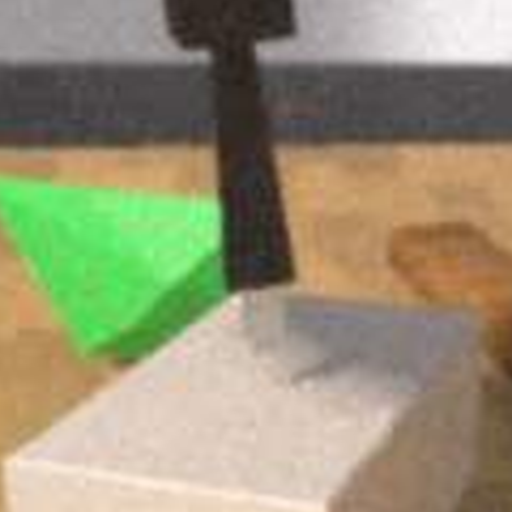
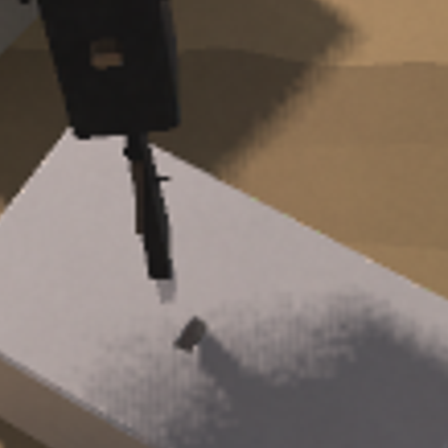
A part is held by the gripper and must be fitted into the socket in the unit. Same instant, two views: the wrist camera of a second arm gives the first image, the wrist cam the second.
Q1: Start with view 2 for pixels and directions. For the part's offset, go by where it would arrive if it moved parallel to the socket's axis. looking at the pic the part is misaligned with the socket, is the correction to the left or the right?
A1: to the right

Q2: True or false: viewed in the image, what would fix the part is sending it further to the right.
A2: True

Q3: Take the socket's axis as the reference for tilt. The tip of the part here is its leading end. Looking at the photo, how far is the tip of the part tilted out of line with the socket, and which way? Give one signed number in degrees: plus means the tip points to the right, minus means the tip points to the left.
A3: 5°

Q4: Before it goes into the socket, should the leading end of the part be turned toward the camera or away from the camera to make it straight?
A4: away

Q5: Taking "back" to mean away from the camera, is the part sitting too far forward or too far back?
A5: too far back

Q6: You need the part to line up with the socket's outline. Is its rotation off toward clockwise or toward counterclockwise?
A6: It's off toward counterclockwise.
